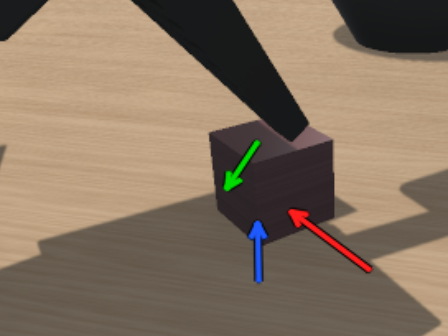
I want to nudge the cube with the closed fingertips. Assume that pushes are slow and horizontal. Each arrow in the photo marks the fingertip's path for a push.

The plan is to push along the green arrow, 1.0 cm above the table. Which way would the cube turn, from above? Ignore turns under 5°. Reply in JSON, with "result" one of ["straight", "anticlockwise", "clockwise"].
{"result": "anticlockwise"}
